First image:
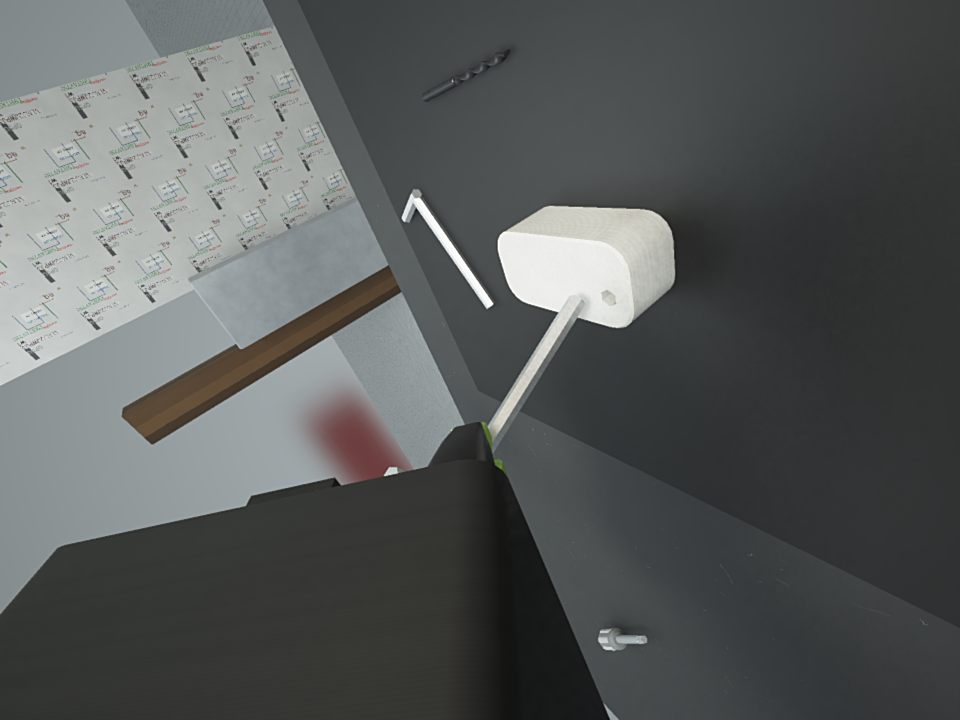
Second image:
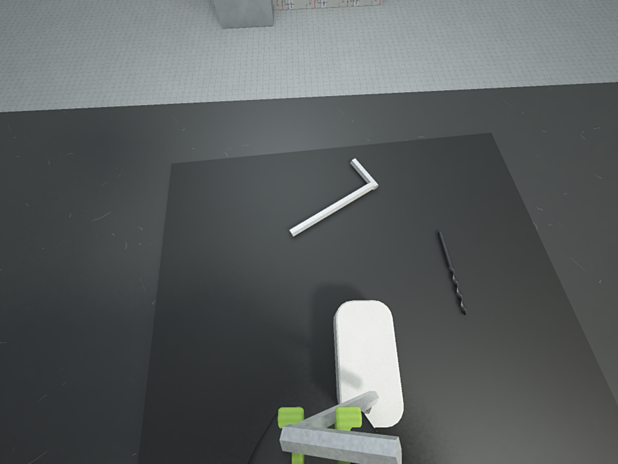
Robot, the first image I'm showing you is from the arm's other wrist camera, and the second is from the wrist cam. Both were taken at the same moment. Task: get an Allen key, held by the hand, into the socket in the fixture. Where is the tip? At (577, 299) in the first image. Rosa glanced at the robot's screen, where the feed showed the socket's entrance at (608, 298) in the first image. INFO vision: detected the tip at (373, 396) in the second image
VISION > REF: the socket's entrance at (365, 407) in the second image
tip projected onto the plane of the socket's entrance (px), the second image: (370, 394)
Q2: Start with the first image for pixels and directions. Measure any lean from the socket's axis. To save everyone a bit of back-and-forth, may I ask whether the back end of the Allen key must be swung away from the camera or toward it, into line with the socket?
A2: Toward
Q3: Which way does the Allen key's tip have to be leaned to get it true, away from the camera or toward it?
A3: Away
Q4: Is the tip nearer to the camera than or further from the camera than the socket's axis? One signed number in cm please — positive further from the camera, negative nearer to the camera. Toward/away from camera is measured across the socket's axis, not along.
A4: +0.24
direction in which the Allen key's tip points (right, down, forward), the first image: [0.53, -0.84, 0.09]
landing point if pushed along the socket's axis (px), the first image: (593, 287)
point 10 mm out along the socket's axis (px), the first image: (588, 314)
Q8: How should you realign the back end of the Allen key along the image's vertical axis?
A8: Tilt it up
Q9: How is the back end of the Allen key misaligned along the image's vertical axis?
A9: Tilted down
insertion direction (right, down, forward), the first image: [0.74, -0.56, 0.38]
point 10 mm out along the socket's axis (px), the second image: (369, 411)
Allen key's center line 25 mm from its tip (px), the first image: (537, 364)
